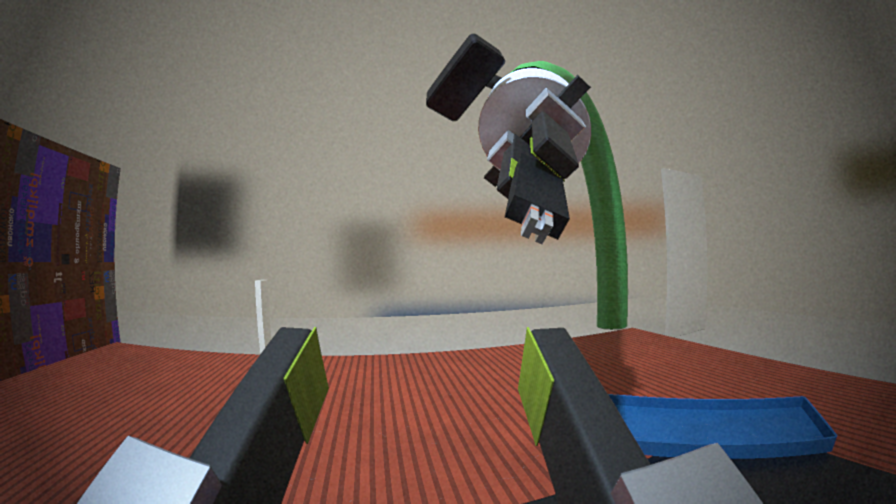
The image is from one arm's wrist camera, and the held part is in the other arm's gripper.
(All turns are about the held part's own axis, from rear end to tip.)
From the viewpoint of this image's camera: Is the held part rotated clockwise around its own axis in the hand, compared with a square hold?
no
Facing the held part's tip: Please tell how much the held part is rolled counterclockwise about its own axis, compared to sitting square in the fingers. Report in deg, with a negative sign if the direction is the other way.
19
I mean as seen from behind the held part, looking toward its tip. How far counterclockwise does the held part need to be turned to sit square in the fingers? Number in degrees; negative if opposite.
19
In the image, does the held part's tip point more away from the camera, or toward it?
toward
